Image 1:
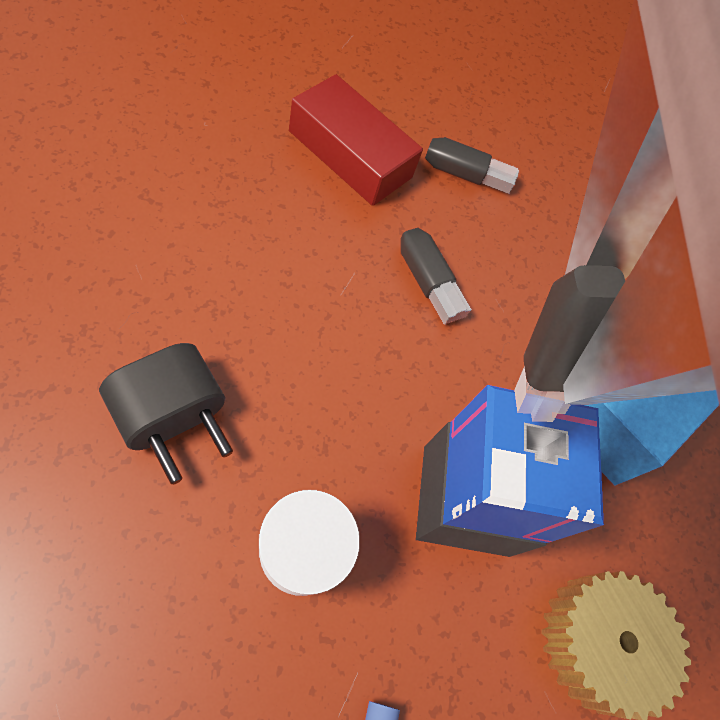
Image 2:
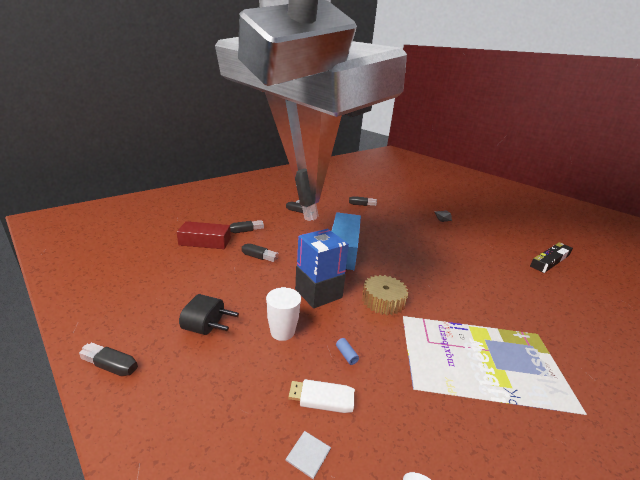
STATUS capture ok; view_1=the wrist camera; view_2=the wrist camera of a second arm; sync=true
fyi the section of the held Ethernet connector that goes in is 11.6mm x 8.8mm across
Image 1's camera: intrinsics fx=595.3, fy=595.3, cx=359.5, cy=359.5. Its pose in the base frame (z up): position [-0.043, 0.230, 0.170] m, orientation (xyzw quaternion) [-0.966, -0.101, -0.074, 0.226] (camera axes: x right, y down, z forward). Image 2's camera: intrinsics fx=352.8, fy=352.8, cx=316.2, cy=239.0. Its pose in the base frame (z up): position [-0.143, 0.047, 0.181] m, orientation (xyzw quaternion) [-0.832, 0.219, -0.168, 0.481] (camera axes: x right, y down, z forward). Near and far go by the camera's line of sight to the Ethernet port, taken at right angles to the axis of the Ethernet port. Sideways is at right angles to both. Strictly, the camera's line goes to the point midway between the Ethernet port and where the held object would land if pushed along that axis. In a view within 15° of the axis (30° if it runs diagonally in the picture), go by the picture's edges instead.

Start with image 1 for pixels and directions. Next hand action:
Swing the held Ethernet connector's rear end 13° down in the image and 5° away from the camera, pivoting on its tip. Roll it 6° clockwise, as seen from its rear end. Shift the held Ethernet connector 9.2 mm down in the image and 10.1 mm away from the camera. Then push it straight in.
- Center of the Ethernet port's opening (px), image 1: (546,441)
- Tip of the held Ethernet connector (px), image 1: (539,402)
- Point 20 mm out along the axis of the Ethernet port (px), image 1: (582,417)
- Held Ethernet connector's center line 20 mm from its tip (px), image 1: (561,358)
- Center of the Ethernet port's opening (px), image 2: (321,237)
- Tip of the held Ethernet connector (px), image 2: (311,217)
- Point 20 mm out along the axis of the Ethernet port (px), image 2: (323,218)
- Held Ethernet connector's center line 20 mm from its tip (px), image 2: (307,198)
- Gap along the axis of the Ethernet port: 23.7 mm
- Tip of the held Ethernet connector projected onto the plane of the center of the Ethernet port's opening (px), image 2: (310,240)
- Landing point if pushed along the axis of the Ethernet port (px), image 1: (501,432)
